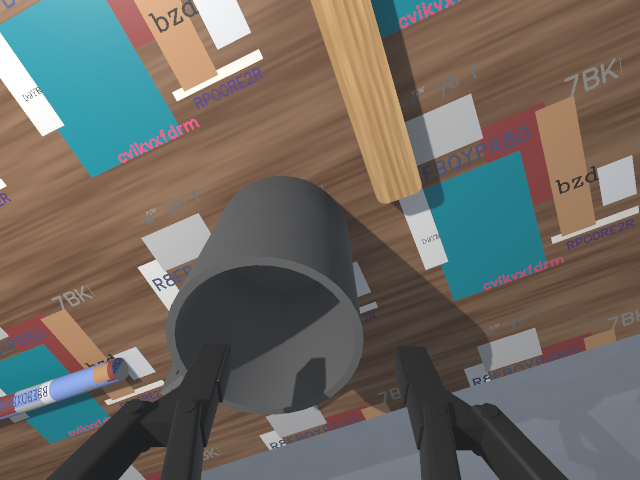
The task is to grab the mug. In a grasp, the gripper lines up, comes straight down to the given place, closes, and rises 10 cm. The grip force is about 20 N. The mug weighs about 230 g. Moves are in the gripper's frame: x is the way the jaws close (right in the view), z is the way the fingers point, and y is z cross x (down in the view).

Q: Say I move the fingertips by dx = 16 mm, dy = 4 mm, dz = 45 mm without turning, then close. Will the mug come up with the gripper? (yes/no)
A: yes

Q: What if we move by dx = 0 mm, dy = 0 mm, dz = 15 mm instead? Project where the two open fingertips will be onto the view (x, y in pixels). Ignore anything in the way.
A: [238, 328] and [388, 330]

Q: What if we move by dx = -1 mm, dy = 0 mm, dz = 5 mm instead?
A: [232, 344] and [391, 346]

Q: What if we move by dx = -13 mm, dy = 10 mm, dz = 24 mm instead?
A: [212, 333] and [352, 335]

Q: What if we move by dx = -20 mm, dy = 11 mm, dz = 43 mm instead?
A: [206, 309] and [333, 311]
